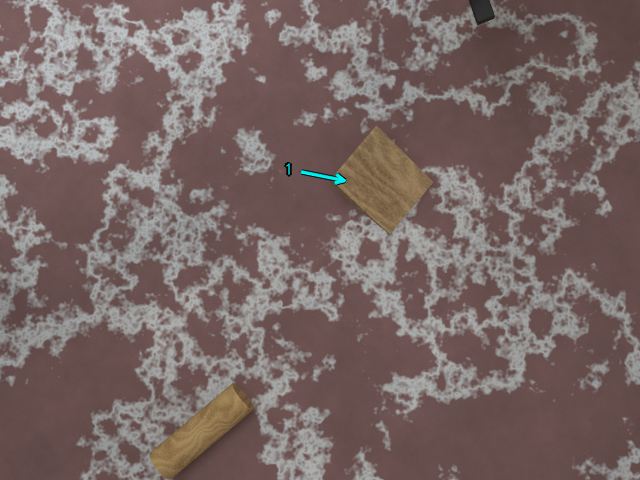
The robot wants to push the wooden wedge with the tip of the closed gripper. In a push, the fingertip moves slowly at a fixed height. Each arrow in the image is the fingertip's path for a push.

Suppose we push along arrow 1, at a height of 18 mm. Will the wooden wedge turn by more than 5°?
Yes.
